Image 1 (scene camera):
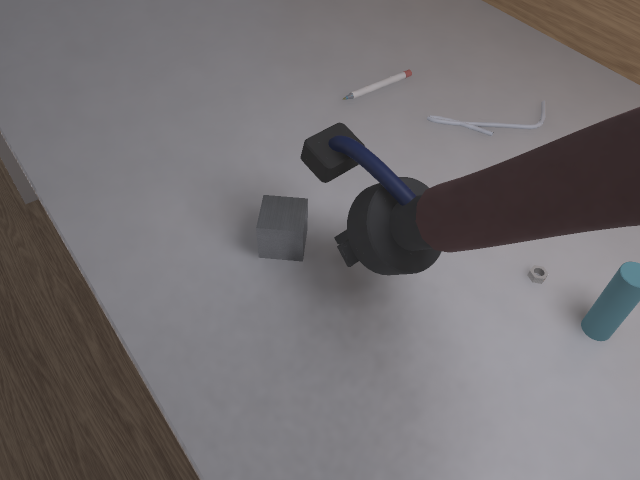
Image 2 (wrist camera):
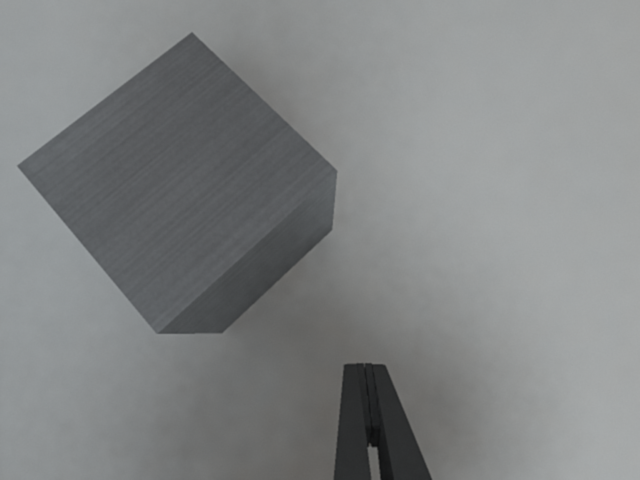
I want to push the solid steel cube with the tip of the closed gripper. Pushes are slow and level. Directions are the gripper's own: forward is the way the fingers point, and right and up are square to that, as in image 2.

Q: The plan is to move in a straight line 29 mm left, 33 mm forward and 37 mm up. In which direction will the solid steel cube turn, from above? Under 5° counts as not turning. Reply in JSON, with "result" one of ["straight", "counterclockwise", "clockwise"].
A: {"result": "counterclockwise"}

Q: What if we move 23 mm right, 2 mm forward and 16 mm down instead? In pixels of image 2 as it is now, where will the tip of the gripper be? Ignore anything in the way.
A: (444, 407)

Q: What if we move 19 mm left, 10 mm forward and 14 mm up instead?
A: (290, 302)

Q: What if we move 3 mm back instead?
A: (364, 381)
